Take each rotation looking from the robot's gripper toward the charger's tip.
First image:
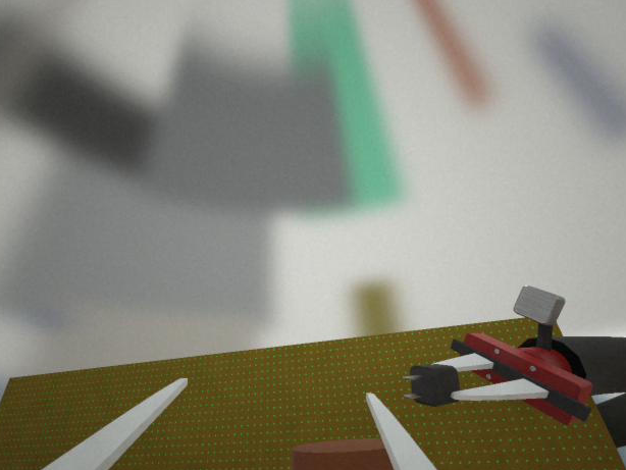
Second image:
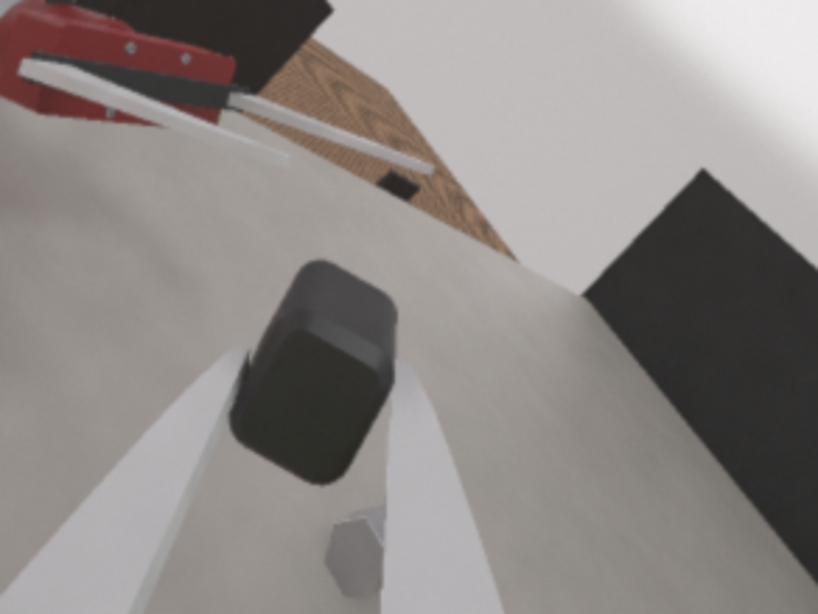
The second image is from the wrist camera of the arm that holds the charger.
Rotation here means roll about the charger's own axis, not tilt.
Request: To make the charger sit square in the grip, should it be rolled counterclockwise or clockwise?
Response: counterclockwise
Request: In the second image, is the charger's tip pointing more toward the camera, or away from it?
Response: away
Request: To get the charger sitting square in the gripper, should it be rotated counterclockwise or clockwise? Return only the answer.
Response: counterclockwise
